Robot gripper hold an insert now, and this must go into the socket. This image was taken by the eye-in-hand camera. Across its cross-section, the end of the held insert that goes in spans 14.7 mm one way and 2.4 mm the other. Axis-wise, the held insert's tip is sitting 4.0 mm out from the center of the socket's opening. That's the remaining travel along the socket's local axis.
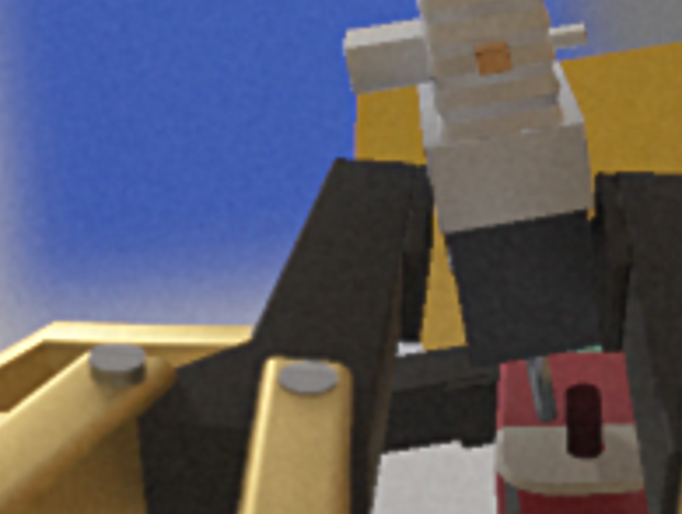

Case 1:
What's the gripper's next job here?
Tilt the insert's back end 6° right, pivoting on its tip. Turn it 7° clockwise, as seen from its back end. Shift the insert 5.1 mm right. Then slide it straight in.
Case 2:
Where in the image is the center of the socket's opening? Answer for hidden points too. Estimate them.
[584, 419]
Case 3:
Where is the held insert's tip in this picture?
[541, 390]
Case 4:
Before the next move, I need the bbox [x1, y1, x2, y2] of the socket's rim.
[565, 383, 604, 459]
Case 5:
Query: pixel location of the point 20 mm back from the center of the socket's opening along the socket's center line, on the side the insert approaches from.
[583, 276]
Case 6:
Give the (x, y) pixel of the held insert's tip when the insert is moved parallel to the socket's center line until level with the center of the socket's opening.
[541, 417]
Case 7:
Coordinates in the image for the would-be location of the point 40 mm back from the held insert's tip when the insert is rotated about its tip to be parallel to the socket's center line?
[534, 79]
